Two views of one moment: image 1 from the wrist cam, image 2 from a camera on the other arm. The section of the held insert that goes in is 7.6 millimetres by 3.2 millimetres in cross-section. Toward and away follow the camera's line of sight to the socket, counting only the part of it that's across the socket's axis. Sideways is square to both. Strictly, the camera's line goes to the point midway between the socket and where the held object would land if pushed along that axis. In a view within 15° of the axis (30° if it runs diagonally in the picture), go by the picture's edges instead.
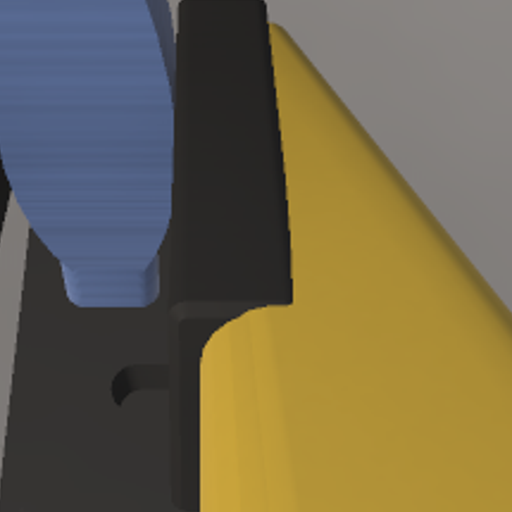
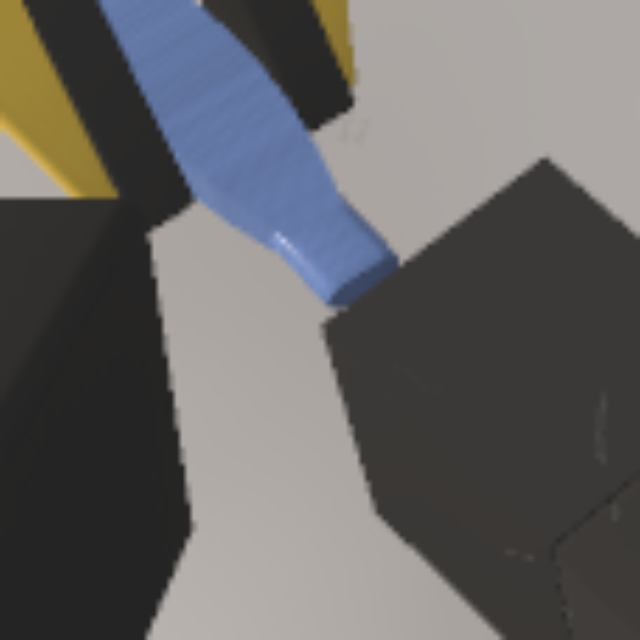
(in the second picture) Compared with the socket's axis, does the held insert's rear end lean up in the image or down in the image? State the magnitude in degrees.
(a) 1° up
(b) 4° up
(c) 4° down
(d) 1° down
b
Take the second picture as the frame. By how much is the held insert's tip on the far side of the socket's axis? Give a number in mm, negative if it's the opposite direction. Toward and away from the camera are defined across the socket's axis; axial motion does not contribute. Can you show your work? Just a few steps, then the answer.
The second picture: tip at (364, 282), socket at (467, 310)
The first picture: tip at (113, 290), socket at (160, 387)
Let g be the gap along the axis, d the offset away from the second picture's camera, and s the offset downward in the second picture
s ≈ 4.1 mm
In the second picture it looks 8.0 mm out along the axis: 0.87 g - 0.49 d + 0.01 s = 8.0
In the first picture it looks 8.4 mm out along the axis: 0.39 g + 0.76 d + 0.52 s = 8.4
Solving: g = 10.7 mm, d = 2.8 mm
Answer: 2.8
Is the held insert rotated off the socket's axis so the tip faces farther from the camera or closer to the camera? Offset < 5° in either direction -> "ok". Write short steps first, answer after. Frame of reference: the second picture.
Tip at (364, 282)
30 mm back along its center line: (172, 73)
If it were straight, that would be at (153, 86)
The difference has a component of 4.6 px farther from the camera
At about 6.92 px/mm, that's 4.6 / 6.92 = 0.7 mm
Its rear end leans asin(0.7 / 30) = 1° that way, so its tip points closer to the camera
Answer: ok
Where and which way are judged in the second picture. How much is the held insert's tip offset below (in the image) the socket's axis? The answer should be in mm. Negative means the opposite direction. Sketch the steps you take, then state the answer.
Tip at (364, 282), socket at (467, 310)
Gap along the axis ≈ 10.7 mm
Pushed straight in, it lands at (445, 357)
Its miss has a component of 49.7 px down in the image
Scale that way ≈ 12.05 px/mm
Offset = 49.7 / 12.05 = 4.1 mm
Answer: 4.1
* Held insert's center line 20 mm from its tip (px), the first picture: (96, 159)
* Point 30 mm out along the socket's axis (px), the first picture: (117, 214)
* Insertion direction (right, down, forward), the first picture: [0.08, 0.60, 0.80]
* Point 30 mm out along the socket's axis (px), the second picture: (245, 107)
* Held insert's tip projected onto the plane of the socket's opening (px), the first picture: (128, 345)
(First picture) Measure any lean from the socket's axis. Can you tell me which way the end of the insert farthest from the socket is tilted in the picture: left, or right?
Right
